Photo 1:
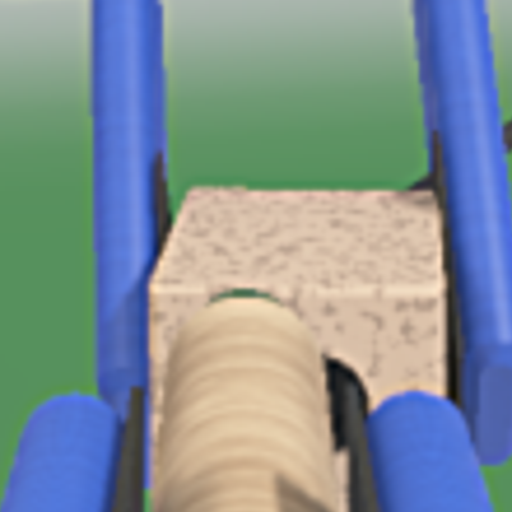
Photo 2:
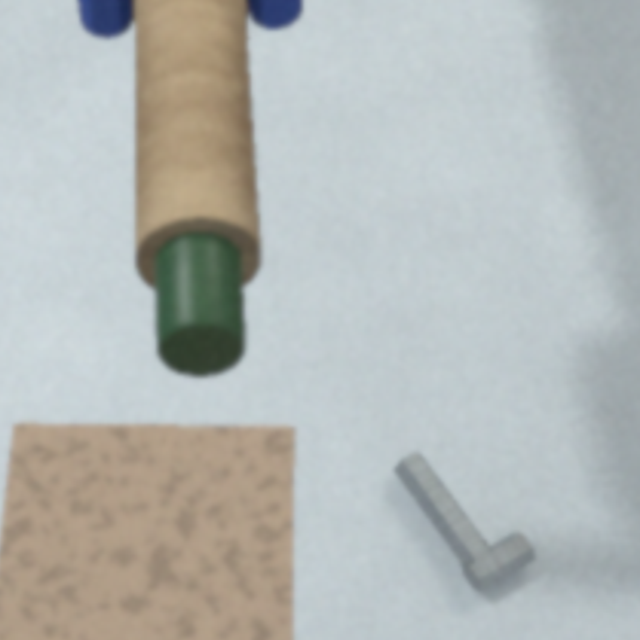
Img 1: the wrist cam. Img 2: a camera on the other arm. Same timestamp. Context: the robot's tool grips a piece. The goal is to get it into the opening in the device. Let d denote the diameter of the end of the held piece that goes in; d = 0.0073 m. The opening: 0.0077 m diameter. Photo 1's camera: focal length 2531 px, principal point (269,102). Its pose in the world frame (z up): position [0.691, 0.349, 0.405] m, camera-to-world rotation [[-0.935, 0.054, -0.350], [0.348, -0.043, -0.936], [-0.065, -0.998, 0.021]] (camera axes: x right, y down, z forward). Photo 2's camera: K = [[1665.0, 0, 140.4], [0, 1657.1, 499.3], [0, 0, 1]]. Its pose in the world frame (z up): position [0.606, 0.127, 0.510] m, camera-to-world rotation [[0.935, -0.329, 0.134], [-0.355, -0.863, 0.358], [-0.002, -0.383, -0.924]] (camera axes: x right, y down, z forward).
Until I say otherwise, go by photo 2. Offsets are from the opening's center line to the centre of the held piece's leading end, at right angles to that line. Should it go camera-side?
No.
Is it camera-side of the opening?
Yes.
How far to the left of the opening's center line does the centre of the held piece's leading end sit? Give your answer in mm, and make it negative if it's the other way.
-4.2
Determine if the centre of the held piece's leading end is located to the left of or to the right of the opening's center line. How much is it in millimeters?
4.2 mm right
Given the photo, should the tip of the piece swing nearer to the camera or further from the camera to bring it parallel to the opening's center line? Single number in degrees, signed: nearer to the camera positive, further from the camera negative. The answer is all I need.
-0.5
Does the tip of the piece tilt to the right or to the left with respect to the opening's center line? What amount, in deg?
3.6° right
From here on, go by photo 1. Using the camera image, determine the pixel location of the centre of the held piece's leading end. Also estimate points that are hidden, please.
(244,337)
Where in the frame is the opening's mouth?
(317,405)
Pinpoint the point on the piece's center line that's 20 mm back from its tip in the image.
(244,420)
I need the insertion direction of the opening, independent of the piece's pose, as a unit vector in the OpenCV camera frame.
[0.05, -0.16, 0.99]
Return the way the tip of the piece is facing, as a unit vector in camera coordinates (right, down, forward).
[-0.01, -0.16, 0.99]
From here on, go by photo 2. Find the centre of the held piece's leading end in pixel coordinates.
(201,351)
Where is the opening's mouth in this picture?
(140,483)
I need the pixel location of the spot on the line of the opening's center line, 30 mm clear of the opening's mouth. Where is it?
(159,207)
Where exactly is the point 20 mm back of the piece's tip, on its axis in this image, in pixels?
(195,168)
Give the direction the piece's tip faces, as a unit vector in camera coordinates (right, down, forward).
[0.01, 0.84, -0.55]
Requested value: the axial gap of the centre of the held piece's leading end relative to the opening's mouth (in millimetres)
8.0
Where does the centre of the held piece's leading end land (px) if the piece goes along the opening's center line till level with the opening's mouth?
(197,433)
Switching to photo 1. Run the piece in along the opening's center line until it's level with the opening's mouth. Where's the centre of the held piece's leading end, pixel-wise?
(250,310)
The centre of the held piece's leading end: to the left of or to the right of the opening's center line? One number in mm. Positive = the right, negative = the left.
-6.0
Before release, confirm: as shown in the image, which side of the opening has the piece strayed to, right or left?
Left
